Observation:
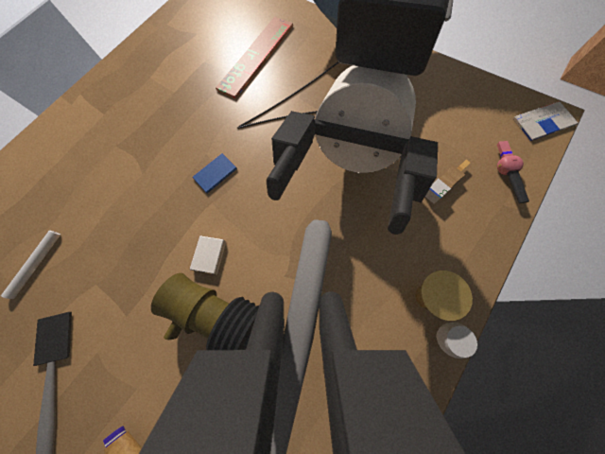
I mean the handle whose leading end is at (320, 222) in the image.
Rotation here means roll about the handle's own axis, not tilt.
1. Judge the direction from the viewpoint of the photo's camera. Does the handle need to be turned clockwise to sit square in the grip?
Yes
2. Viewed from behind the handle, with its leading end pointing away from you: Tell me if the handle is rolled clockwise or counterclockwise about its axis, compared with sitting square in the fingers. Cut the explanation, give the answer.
Counterclockwise
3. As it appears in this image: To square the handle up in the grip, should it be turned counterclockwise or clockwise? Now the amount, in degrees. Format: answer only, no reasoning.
16° clockwise
